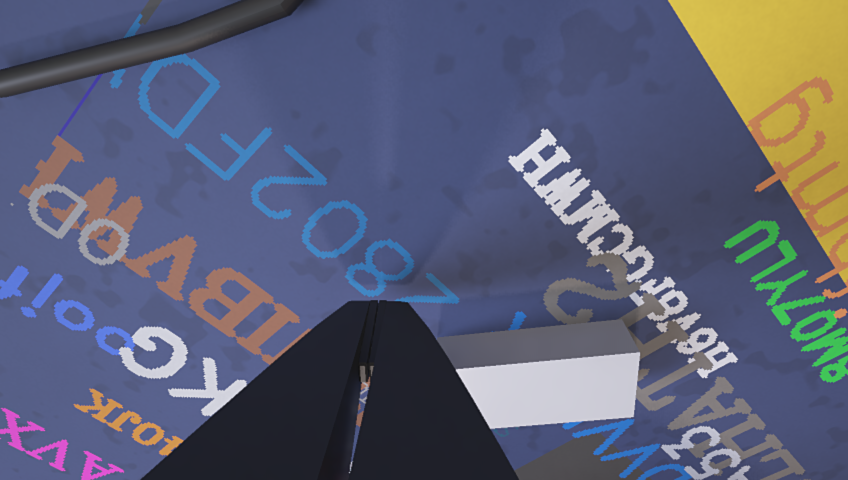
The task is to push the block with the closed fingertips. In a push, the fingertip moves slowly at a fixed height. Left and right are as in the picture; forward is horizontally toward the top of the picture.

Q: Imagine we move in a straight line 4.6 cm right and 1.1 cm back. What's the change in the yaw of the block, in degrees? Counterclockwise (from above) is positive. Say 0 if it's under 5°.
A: -11
